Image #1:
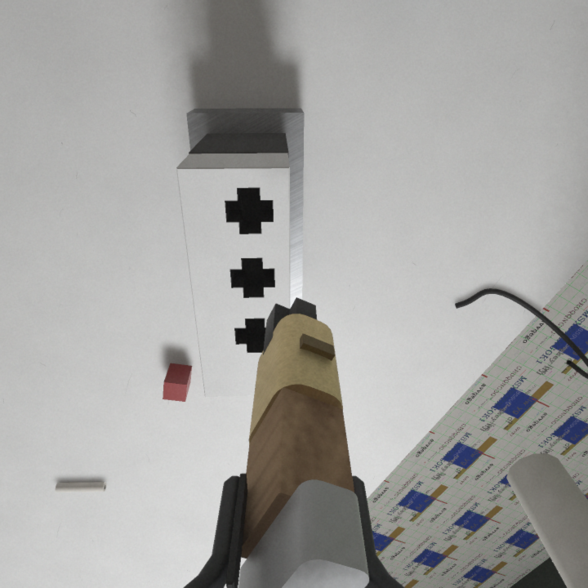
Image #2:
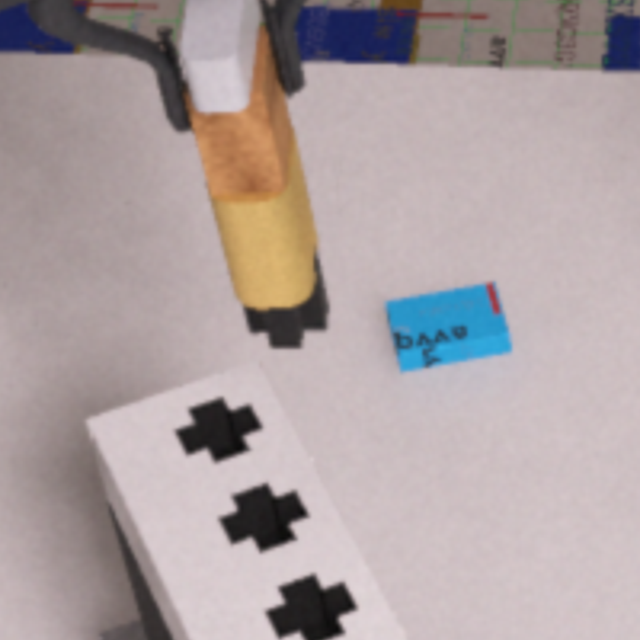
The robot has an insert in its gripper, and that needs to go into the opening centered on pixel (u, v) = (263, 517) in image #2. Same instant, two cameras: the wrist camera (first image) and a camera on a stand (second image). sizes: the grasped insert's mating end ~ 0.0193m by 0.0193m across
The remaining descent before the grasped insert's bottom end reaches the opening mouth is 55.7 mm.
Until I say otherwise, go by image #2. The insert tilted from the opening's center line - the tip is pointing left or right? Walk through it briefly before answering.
Tip at [290, 321]
50 mm back along its center line: [254, 171]
If it were straight, that would be at [262, 168]
The difference has a component of 8.7 px left
At about 4.39 px/mm, that's 8.7 / 4.39 = 2.0 mm
Its tail end leans asin(2.0 / 50) = 2° that way, so its tip points right
=> Right
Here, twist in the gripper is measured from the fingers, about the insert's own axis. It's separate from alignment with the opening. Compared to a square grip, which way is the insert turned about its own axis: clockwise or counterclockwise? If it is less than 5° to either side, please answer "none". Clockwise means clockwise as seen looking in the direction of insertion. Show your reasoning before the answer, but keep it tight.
Across its tip, its midline runs from [253, 322] to [327, 320]
Square in the fingers, that would run from [255, 334] to [324, 308]
So it's rolled about 25° clockwise
=> Clockwise
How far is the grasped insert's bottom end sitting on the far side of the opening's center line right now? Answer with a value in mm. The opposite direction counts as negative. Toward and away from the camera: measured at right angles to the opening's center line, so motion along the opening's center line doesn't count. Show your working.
Image #2: tip at [290, 321], opening at [263, 517]
Image #1: tip at [294, 320], opening at [252, 278]
Let g be the gap along the axis, d the offset away from image #2's camera, and s the offset to the right in image #2
s ≈ 15.9 mm
In image #2 it looks 45.9 mm out along the axis: 0.65 g + 0.76 d - 0.01 s = 45.9
In image #1 it looks 14.0 mm out along the axis: 0.44 g - 0.9 d + 0.08 s = 14.0
Solving: g = 55.6 mm, d = 13.0 mm
=> 13.0
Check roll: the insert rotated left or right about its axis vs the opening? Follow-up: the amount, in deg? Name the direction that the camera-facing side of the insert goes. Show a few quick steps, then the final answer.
Across its tip, its midline runs from [253, 322] to [327, 320]
Matched to the opening, that would run from [255, 334] to [324, 308]
So it's rolled about 25° left
=> Left, 25°
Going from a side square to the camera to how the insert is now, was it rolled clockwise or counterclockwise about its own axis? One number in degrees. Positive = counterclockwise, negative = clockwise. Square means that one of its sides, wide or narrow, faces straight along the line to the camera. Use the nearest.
-14
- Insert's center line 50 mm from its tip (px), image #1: [294, 417]
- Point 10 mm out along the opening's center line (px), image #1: [251, 287]
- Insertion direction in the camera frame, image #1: [-0.04, -0.47, 0.88]
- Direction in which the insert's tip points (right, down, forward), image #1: [0.00, -0.47, 0.88]
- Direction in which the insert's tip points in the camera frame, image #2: [0.04, 0.57, 0.82]
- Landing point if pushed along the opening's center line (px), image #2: [316, 469]
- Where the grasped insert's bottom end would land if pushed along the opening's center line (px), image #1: [289, 260]
